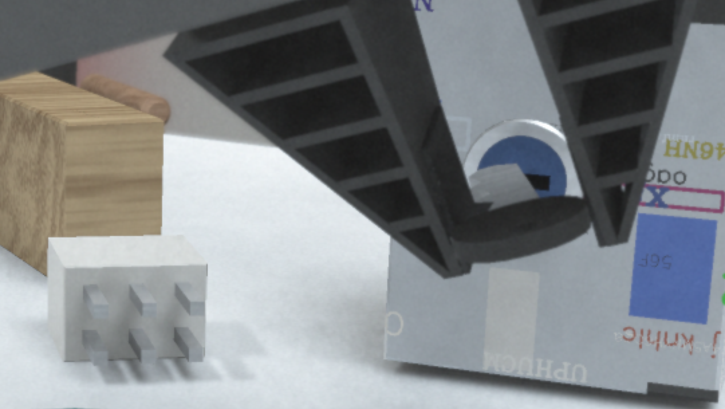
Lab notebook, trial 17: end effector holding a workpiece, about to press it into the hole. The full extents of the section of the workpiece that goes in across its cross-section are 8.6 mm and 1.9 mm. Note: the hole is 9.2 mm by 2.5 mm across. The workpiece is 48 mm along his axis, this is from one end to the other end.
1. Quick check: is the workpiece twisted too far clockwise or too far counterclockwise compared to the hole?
counterclockwise

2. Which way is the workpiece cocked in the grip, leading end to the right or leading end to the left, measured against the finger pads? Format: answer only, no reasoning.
left

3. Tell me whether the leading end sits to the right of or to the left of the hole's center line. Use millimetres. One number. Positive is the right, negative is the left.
-3.0

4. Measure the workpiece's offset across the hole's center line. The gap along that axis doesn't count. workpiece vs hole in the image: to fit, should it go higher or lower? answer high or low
low

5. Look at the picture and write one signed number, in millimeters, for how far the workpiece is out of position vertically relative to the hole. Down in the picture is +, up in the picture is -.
-2.9 mm

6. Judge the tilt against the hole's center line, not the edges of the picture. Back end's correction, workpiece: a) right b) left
b

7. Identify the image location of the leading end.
(488, 173)

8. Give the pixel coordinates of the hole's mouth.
(521, 180)

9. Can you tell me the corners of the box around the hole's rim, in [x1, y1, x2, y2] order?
[492, 170, 550, 190]

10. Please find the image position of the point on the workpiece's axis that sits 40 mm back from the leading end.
(521, 231)

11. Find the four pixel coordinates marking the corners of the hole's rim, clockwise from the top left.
(493, 170), (550, 175), (549, 190), (492, 185)

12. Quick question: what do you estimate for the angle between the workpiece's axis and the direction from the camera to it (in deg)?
13°

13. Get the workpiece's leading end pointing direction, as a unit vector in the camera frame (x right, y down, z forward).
[0.06, -0.25, 0.97]

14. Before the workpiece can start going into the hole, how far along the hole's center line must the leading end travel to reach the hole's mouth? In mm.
Hard to tell from nearly end-on: probably 1 to 30 mm. A look from the side would help.

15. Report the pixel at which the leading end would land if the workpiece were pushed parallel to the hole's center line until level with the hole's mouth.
(503, 161)

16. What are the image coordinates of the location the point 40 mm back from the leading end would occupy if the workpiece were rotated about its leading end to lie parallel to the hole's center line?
(426, 222)

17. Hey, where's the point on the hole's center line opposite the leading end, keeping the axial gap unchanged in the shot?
(506, 193)
